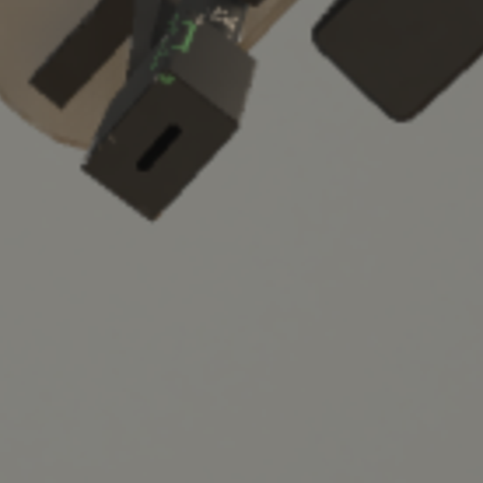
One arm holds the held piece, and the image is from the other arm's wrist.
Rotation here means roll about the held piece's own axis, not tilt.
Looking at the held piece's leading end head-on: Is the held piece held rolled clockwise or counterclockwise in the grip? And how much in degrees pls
counterclockwise, 3 degrees
